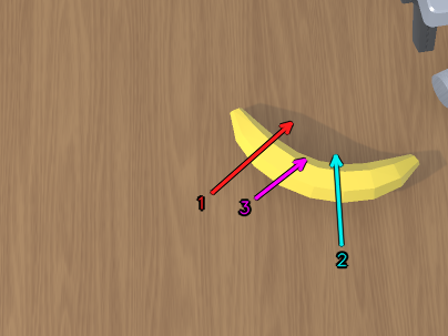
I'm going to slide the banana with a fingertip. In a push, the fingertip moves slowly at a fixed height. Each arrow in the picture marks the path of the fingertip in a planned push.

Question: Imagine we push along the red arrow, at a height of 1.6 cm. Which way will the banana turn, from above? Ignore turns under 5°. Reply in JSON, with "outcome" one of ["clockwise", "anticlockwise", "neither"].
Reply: {"outcome": "clockwise"}
